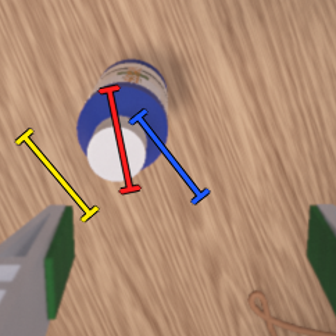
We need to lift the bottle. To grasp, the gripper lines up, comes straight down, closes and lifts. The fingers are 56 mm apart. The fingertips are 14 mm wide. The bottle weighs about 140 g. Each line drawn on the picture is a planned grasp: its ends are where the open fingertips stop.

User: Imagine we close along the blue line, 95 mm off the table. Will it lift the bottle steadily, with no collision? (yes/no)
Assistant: no
